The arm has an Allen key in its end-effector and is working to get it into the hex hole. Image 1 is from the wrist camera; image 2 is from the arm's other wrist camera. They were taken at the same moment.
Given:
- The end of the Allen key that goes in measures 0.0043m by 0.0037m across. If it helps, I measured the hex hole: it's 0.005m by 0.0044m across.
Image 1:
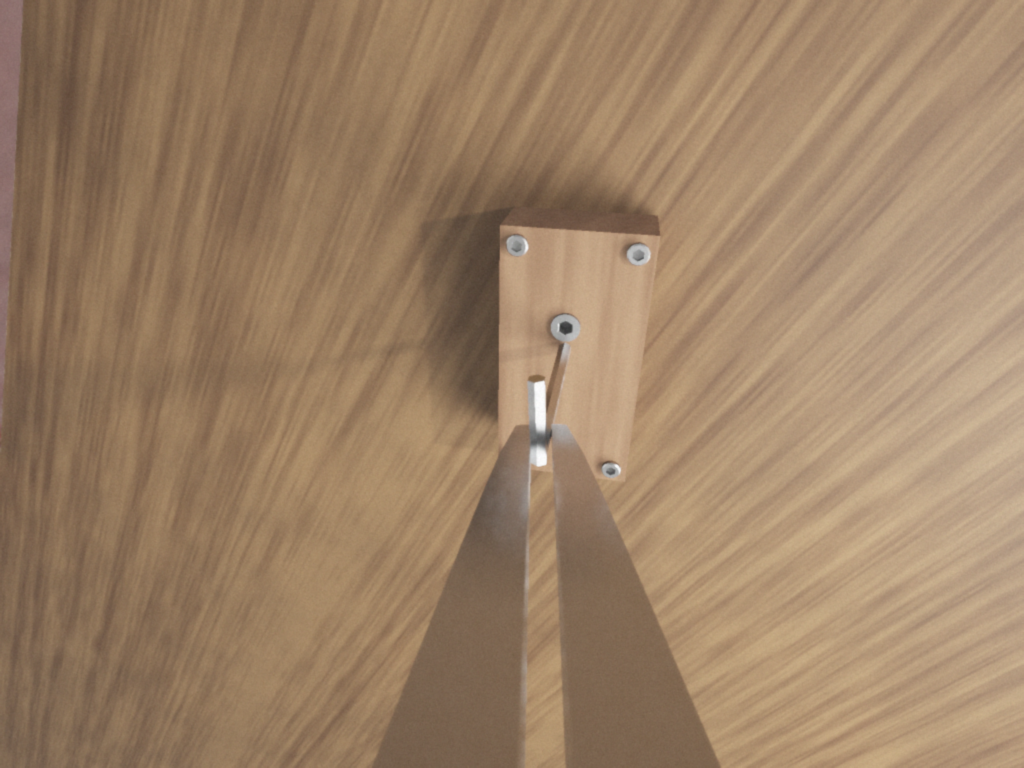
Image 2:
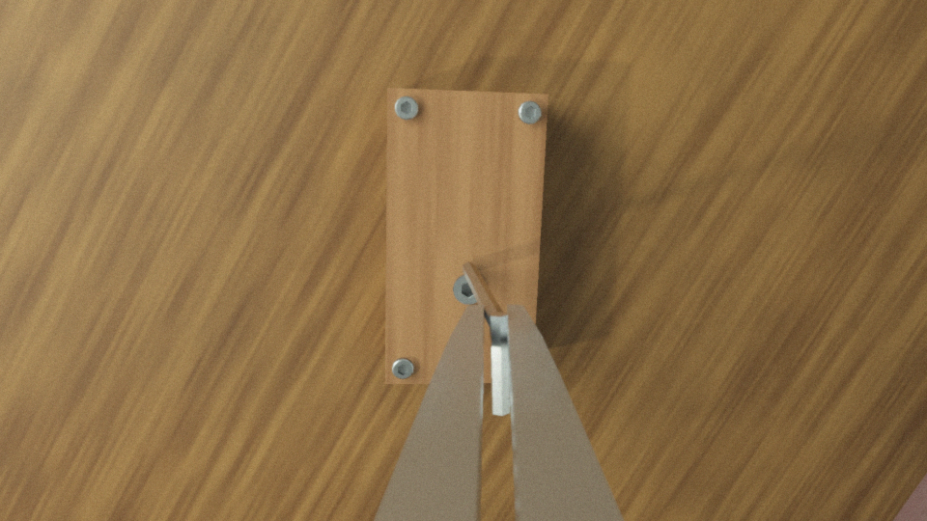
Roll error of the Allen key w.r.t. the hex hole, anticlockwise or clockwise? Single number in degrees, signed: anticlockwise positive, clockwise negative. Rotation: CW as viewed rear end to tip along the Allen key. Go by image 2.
4
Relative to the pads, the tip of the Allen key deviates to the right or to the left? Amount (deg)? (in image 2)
9° left
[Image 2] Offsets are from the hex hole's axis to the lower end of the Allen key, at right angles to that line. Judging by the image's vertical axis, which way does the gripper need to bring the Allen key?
Down
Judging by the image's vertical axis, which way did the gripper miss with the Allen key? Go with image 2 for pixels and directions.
Up
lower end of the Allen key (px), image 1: (564, 348)
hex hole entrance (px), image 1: (565, 328)
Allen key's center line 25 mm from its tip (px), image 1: (555, 385)
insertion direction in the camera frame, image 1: [0.19, -0.49, 0.85]
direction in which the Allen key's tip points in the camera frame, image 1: [0.19, -0.49, 0.85]
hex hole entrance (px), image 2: (468, 289)
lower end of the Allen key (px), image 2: (468, 267)
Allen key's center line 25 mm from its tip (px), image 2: (479, 287)
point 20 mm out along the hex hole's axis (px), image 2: (476, 307)
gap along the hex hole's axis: 0.1 mm
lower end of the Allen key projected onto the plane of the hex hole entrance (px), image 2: (468, 267)
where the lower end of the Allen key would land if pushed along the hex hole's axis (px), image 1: (565, 347)
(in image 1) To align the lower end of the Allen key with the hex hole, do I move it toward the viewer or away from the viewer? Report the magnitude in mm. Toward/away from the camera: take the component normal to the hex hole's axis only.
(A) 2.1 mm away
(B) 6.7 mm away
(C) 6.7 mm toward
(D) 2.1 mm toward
C
